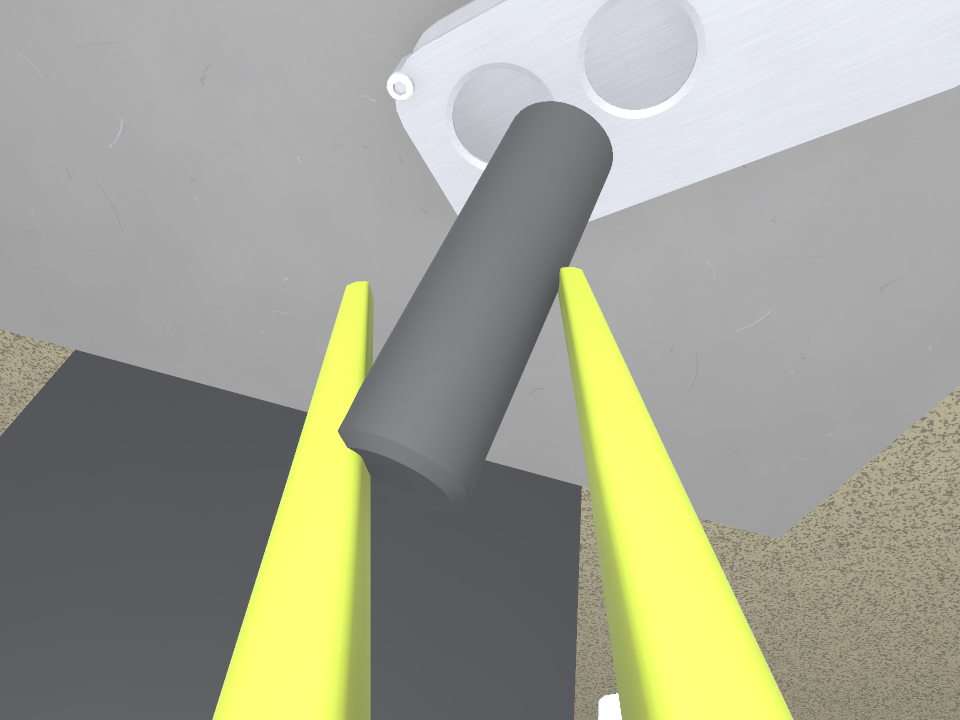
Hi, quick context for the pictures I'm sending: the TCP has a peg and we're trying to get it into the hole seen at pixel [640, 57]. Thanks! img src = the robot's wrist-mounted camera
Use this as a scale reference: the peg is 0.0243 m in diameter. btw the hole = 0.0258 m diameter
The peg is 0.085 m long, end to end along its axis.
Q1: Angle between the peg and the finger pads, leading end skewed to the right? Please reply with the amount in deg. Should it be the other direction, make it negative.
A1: 26

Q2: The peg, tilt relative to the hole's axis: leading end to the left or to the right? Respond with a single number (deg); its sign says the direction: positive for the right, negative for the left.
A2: 16

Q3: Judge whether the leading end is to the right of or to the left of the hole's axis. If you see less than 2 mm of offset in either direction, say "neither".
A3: left

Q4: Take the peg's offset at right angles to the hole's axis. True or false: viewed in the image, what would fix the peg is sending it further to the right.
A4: True

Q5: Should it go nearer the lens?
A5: Yes

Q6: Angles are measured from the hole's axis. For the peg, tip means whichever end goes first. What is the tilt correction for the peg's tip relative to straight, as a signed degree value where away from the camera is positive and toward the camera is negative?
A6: +13°

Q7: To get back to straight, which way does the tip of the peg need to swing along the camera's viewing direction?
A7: Away from the camera

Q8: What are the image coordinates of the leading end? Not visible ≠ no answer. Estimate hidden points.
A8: (562, 144)

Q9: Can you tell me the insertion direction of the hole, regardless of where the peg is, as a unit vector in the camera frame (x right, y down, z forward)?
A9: [0.14, -0.69, 0.71]

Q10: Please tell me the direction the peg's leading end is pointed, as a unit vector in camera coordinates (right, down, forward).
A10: [0.38, -0.80, 0.47]

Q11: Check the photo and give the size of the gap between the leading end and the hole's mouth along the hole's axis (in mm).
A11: 22.6

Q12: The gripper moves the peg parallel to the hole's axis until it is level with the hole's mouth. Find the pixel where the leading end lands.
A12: (566, 103)

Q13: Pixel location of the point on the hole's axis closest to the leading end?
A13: (644, 95)

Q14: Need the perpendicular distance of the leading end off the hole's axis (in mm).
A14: 19.8
